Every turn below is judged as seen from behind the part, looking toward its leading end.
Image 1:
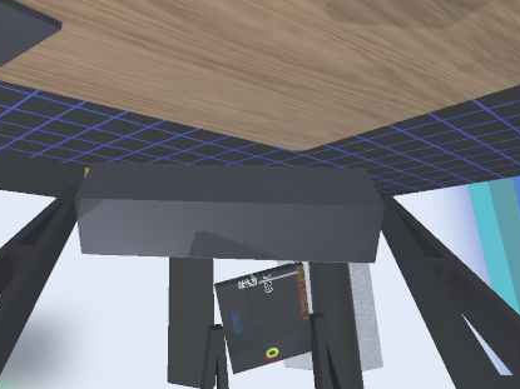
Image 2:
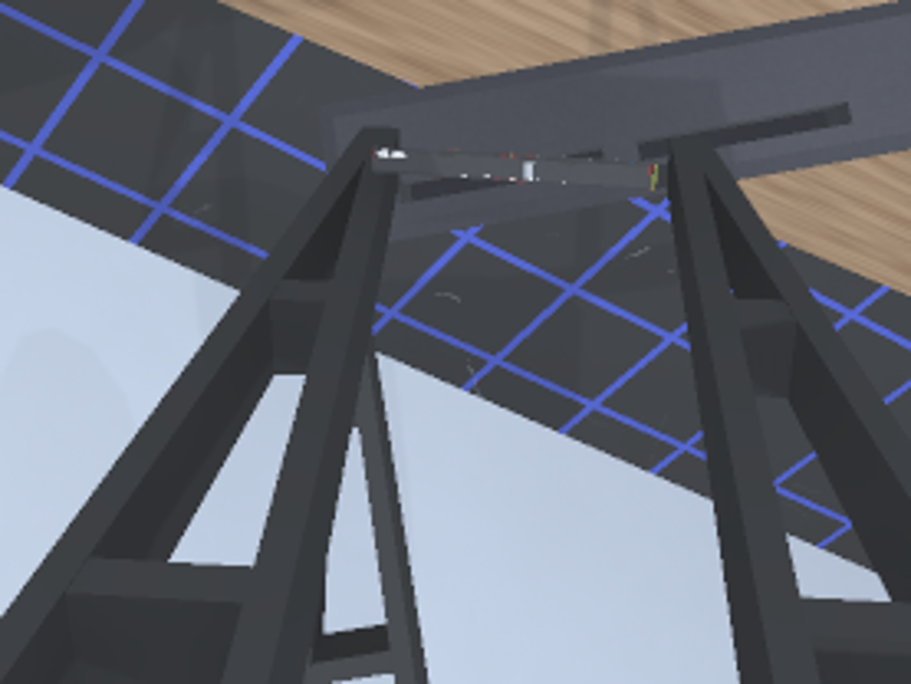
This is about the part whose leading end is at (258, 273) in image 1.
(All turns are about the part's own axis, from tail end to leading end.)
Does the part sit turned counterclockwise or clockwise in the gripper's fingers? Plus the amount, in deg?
2° clockwise
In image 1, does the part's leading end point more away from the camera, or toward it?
Toward
